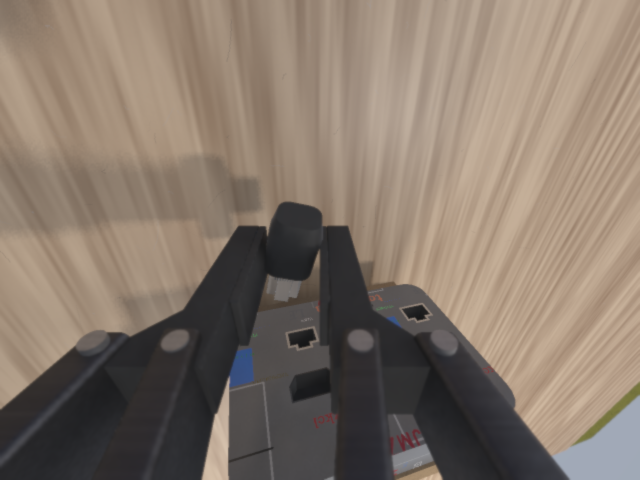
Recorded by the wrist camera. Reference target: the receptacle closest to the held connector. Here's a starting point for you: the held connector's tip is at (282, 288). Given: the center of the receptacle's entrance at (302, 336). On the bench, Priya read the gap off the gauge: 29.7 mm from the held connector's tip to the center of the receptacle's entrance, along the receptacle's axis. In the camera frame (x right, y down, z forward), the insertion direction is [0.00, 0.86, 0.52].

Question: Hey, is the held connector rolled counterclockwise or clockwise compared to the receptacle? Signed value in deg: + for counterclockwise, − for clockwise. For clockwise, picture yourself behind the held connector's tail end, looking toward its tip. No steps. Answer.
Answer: -15

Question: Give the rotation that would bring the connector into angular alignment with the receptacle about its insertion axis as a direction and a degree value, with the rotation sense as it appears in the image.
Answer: anticlockwise 15 deg

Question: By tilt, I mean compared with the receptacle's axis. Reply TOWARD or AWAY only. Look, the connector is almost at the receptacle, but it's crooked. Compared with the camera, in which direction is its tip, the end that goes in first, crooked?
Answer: AWAY

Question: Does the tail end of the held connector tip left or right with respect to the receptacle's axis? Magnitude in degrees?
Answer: right, 11°

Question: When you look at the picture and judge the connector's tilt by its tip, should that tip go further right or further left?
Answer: The tip should go further right.

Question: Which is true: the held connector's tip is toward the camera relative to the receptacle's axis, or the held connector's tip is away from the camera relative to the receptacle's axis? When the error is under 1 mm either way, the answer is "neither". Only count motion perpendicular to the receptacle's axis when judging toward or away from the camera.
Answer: neither

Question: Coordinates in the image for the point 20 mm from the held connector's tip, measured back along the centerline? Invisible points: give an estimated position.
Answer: (290, 255)

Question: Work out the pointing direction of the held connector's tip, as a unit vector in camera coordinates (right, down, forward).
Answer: [-0.23, 0.69, 0.68]

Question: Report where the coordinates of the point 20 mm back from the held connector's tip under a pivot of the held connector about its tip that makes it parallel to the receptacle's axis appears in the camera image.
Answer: (278, 245)

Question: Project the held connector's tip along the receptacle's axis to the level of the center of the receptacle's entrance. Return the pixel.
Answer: (287, 339)

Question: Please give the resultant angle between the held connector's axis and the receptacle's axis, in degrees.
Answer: 19°
